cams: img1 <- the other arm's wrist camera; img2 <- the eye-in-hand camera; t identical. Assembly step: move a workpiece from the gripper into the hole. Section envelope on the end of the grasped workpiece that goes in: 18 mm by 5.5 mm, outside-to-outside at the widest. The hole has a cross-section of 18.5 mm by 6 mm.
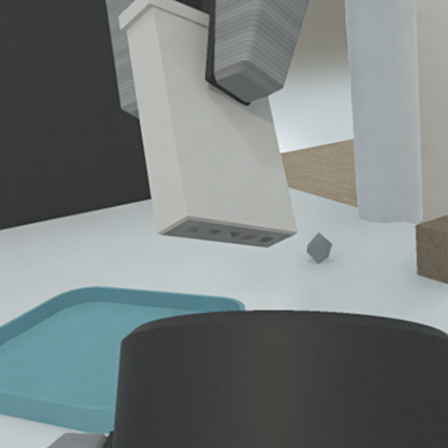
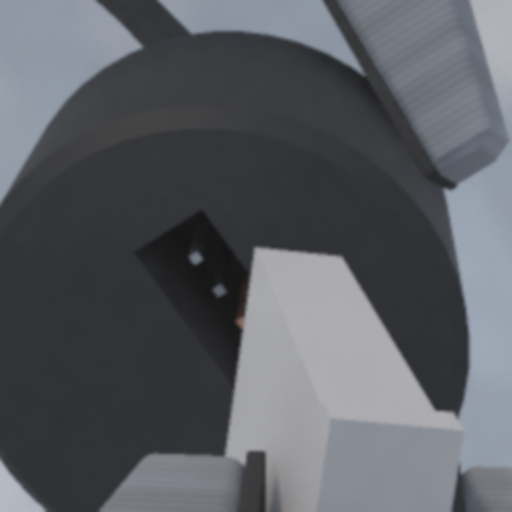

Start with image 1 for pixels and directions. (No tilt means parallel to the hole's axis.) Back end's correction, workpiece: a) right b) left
a
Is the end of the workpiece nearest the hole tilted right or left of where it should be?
right
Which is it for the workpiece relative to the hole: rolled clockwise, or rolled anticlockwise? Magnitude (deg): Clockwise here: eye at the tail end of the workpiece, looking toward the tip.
43 degrees clockwise
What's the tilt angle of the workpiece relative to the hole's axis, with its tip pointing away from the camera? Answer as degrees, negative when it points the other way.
-1
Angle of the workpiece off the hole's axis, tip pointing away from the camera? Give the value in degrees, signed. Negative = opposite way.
-1
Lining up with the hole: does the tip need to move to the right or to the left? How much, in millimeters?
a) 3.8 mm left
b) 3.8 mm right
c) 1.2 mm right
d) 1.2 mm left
b
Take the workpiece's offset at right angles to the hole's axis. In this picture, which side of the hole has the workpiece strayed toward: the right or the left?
It has strayed toward the left.
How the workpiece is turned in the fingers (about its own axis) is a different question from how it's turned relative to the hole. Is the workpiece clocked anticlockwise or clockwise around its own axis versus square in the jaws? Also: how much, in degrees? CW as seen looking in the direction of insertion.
8 degrees clockwise
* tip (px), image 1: [231, 234]
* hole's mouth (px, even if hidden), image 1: [261, 339]
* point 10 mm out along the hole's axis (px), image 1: [263, 254]
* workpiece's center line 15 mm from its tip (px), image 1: [210, 123]
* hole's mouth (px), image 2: [241, 331]
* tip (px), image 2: [277, 387]
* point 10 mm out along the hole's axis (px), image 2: [231, 399]
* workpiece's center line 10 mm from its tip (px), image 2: [300, 452]
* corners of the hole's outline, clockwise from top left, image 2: [133, 252], [202, 208], [348, 409], [279, 449]
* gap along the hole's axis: 12.4 mm
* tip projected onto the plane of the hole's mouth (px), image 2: [285, 304]
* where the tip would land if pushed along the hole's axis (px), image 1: [227, 338]
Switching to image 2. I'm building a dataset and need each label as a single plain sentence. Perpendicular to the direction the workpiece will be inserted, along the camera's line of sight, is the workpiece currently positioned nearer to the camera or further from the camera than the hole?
It is positioned nearer to the camera.
